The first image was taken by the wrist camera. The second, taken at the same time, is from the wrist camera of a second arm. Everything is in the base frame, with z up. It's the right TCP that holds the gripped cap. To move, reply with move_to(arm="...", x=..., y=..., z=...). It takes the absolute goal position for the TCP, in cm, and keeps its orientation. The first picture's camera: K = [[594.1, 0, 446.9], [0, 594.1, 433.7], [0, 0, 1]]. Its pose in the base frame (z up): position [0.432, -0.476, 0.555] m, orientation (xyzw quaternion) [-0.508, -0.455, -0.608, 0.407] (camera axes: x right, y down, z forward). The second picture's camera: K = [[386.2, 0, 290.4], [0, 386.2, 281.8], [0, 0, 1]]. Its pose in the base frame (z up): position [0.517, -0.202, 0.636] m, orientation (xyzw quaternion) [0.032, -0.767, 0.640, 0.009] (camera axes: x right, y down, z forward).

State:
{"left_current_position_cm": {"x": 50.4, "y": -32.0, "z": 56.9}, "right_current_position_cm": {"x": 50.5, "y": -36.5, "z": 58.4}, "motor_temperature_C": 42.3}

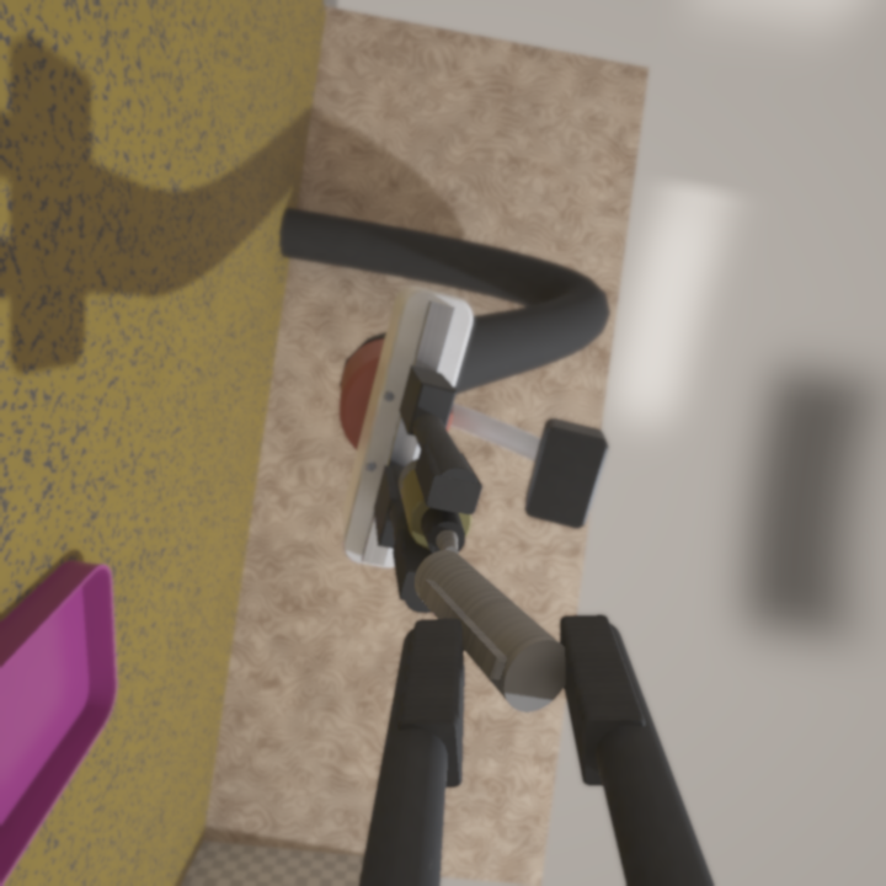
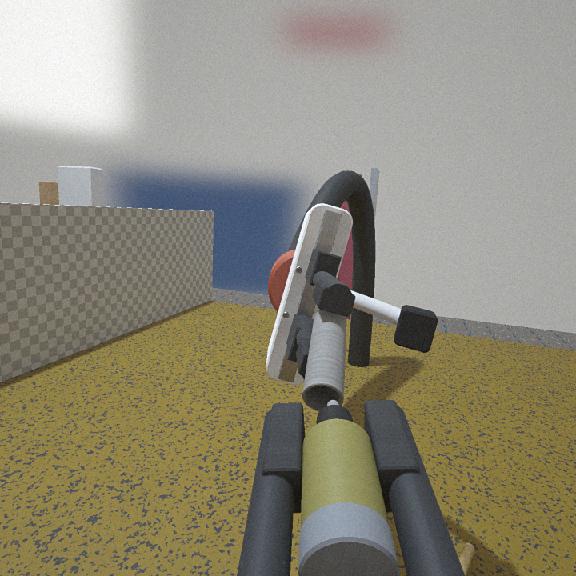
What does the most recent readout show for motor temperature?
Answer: 42.3 C

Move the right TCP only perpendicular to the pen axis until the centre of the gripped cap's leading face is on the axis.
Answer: move_to(arm="right", x=50.2, y=-36.5, z=58.8)

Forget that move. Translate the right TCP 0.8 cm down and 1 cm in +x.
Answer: move_to(arm="right", x=51.5, y=-36.5, z=57.6)
